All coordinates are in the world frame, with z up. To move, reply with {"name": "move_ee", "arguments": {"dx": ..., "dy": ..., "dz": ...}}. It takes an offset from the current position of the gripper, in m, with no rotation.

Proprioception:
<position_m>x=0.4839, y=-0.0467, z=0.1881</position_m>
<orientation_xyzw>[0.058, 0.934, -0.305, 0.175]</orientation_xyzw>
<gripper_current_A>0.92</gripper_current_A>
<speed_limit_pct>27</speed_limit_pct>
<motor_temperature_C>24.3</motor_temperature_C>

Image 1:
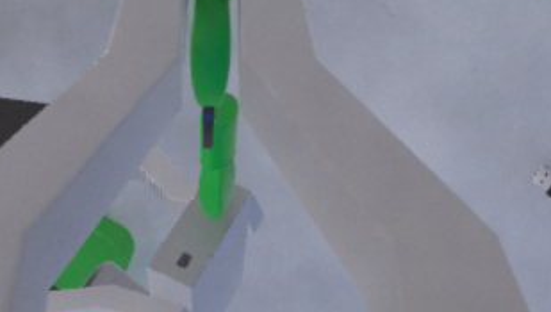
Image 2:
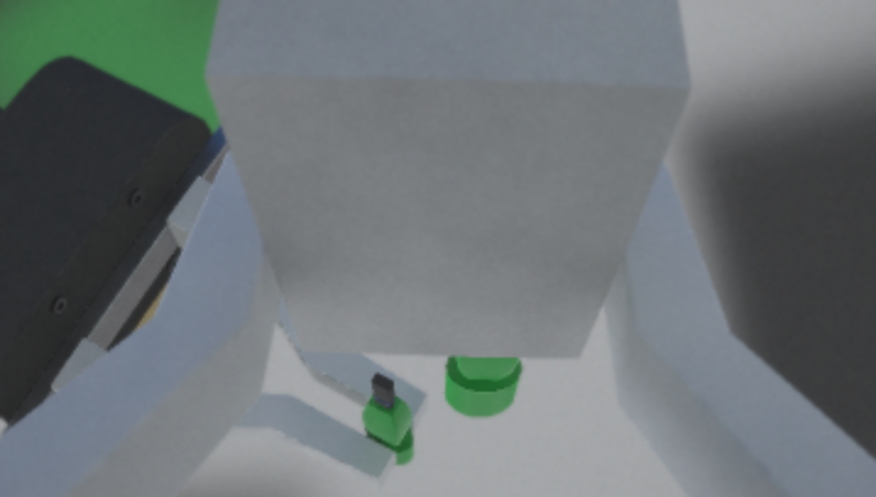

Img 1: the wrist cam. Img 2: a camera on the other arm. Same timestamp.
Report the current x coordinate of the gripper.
0.4839
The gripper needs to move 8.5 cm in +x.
{"name": "move_ee", "arguments": {"dx": 0.0850, "dy": 0.0000, "dz": 0.0000}}
